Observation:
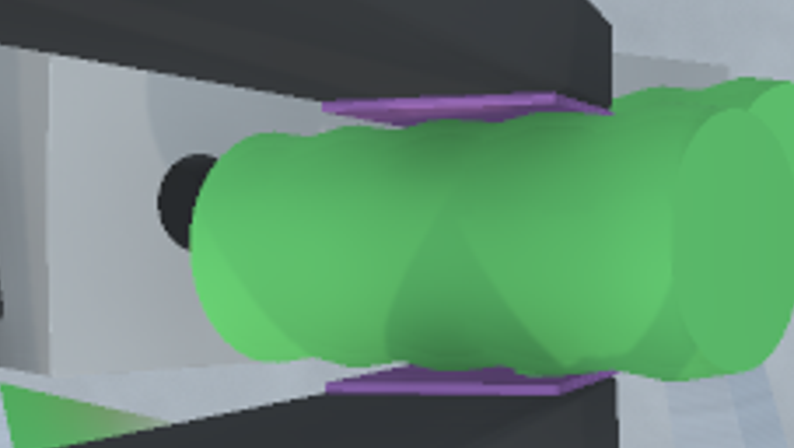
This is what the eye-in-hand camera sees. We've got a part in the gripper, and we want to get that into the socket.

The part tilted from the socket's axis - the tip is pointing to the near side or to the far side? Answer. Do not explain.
near side

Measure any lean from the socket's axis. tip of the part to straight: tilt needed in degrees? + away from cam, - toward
+12°

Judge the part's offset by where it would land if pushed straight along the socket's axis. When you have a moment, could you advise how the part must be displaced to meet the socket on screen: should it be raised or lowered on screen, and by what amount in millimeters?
Raised, 4 mm

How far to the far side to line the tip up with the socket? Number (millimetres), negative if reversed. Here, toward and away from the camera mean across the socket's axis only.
0

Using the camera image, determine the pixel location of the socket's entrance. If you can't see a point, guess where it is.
(199, 203)

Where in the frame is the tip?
(217, 248)

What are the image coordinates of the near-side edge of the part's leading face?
(189, 249)

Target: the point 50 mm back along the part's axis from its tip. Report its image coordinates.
(702, 241)

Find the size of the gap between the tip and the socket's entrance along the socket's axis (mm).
3 mm

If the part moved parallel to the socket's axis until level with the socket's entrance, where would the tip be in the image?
(200, 248)
